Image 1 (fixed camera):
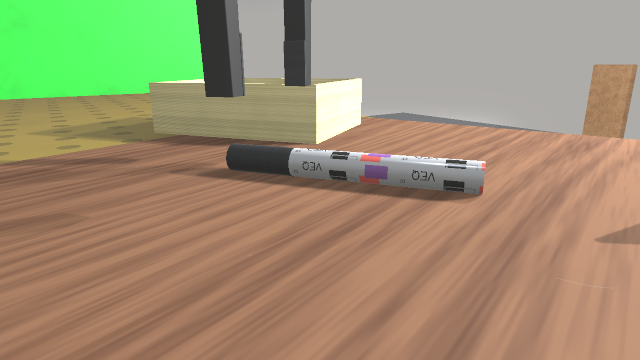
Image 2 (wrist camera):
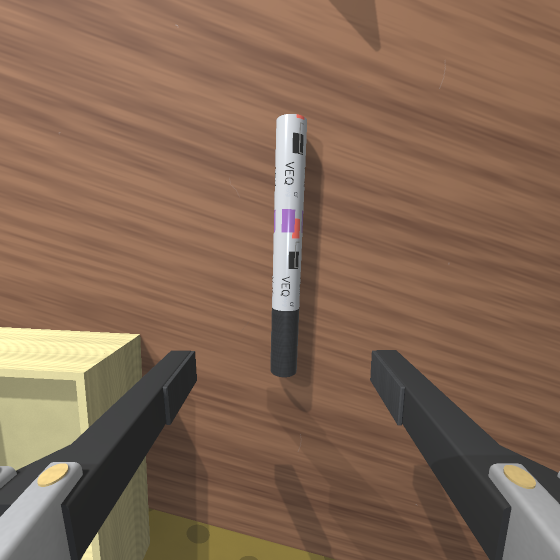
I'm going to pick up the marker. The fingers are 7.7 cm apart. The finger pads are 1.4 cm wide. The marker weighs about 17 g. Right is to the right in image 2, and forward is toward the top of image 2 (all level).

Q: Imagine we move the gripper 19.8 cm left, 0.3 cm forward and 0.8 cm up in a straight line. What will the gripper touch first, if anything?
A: Nothing
